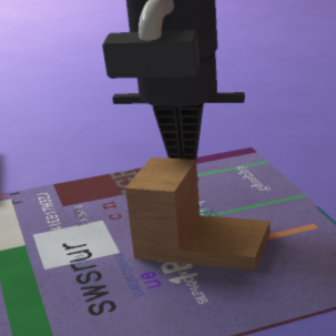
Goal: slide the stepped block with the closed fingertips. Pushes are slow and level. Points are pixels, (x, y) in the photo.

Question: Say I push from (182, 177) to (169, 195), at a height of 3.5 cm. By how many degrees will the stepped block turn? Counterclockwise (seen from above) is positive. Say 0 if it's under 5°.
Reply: 12
